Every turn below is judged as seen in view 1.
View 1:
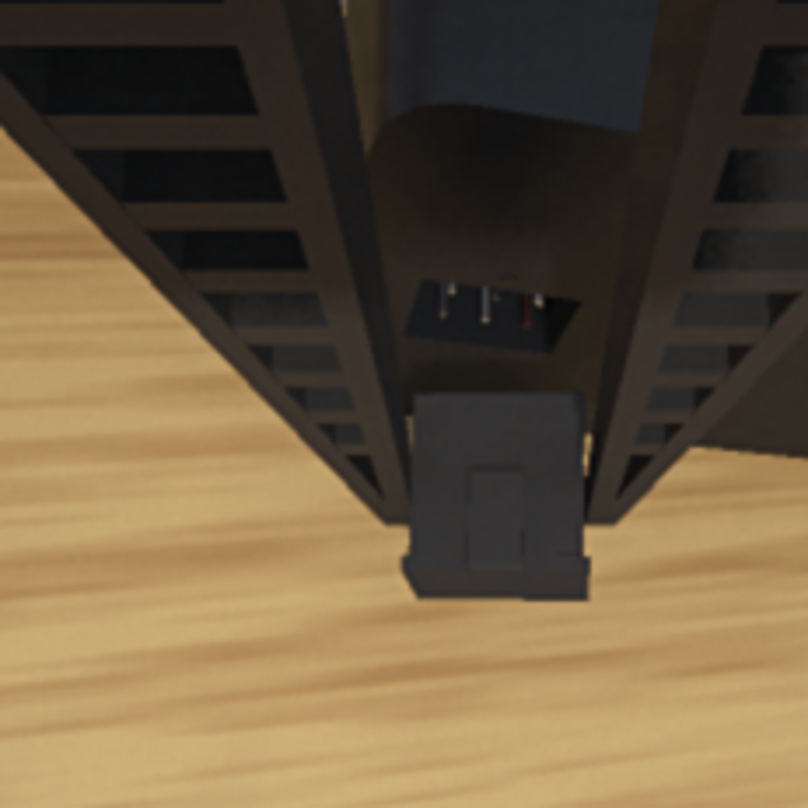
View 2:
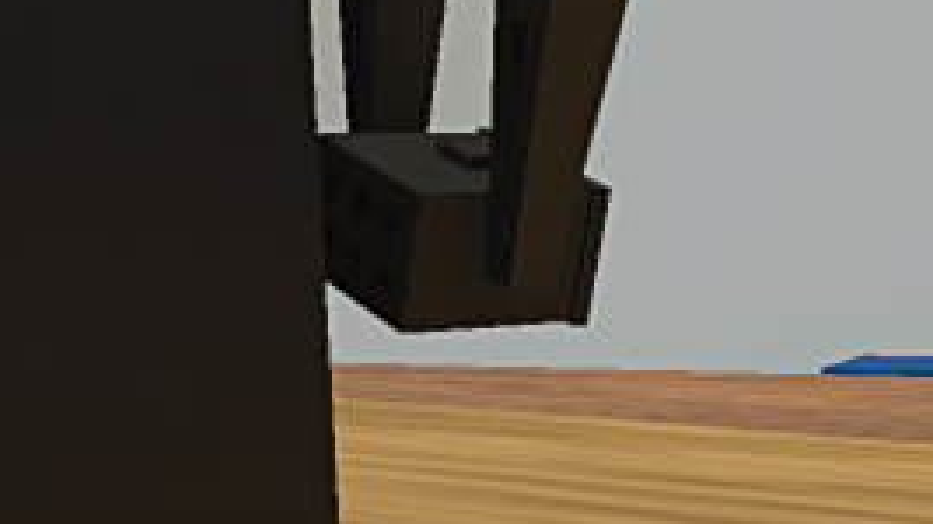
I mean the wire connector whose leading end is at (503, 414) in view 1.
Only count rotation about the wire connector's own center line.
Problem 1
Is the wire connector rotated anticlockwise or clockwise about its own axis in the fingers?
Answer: anticlockwise
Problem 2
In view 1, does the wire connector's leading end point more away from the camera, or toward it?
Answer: away
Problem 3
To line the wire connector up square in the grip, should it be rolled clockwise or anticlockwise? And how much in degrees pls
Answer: 4° clockwise
